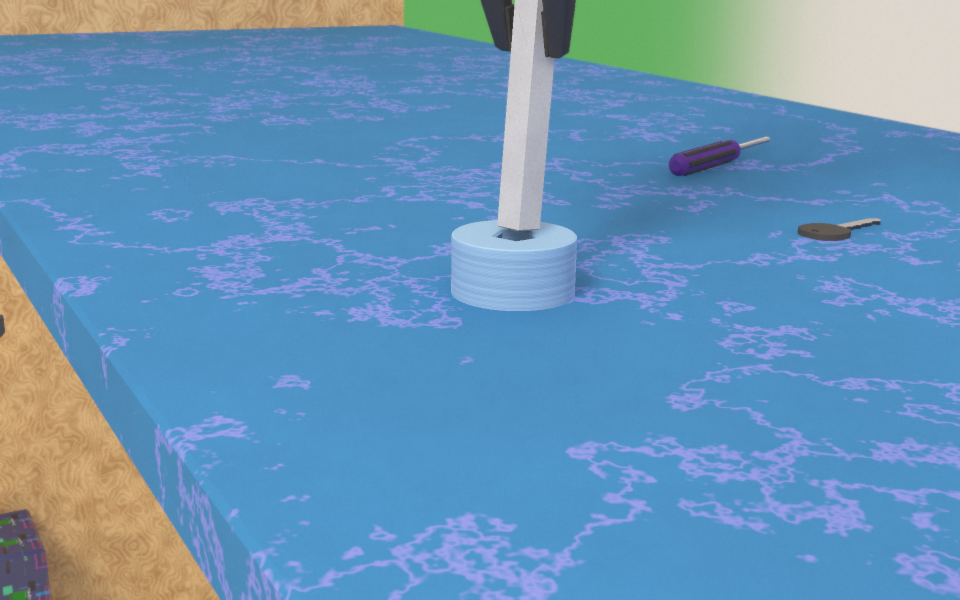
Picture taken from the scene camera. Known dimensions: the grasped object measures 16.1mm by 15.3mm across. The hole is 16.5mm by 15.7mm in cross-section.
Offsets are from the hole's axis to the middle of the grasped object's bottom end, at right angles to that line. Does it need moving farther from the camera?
No.
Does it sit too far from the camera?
Yes.
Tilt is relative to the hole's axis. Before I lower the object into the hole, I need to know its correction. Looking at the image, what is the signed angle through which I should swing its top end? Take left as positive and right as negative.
3.1°
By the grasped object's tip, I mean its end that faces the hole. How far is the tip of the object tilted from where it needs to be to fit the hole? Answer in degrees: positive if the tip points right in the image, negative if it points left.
-3.1°
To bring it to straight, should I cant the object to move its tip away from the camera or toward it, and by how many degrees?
Tip away from the camera, 2.9°
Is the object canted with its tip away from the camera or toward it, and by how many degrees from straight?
Tip toward the camera, 2.9°
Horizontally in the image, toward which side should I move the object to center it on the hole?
The left.
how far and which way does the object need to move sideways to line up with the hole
1 mm left
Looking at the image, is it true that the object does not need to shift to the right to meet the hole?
Yes
